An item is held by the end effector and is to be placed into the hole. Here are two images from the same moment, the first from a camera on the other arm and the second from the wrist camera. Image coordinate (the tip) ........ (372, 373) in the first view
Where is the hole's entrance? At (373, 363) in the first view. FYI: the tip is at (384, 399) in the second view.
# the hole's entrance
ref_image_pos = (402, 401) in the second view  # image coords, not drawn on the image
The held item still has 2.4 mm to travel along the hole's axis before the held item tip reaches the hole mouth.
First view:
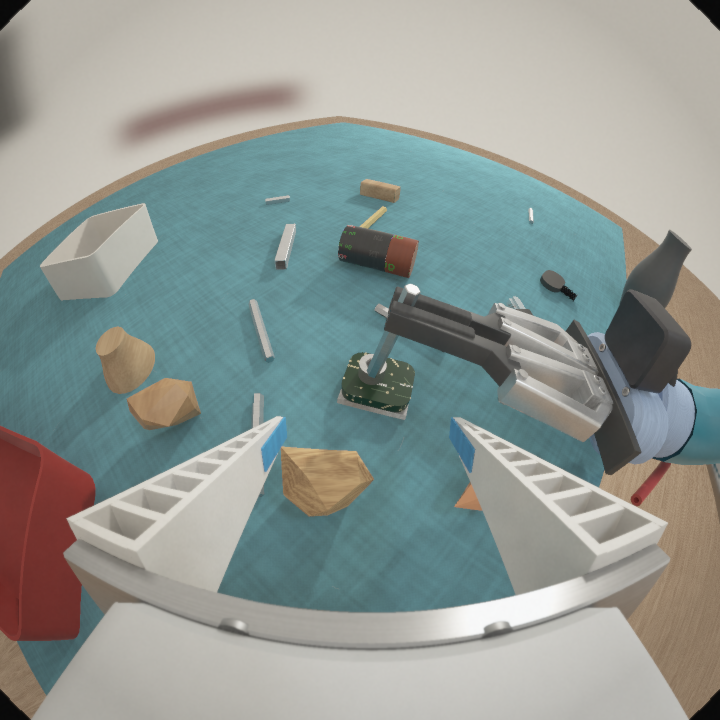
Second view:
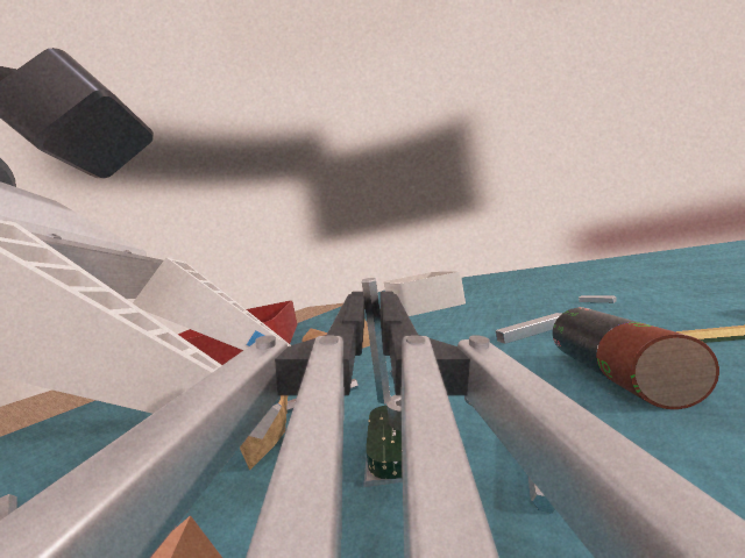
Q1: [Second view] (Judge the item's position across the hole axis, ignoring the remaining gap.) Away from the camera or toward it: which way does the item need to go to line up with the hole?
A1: away
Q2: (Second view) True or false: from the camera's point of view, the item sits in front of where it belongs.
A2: True
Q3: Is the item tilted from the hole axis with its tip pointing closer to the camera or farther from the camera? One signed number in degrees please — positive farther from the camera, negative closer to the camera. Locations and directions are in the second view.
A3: 11
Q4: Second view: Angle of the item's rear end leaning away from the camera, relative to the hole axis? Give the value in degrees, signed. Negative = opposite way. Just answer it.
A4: -11
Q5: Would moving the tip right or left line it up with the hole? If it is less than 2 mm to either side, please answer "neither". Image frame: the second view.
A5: Right
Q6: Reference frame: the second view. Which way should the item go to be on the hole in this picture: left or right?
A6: right
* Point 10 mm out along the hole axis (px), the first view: (374, 351)
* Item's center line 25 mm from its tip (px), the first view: (387, 343)
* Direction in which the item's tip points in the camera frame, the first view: [-0.24, 0.60, 0.76]
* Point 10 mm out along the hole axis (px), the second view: (400, 381)
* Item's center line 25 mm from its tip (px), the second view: (378, 352)
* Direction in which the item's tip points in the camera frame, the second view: [0.12, 0.96, 0.24]
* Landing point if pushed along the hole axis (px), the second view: (384, 404)
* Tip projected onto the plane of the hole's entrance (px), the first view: (372, 375)
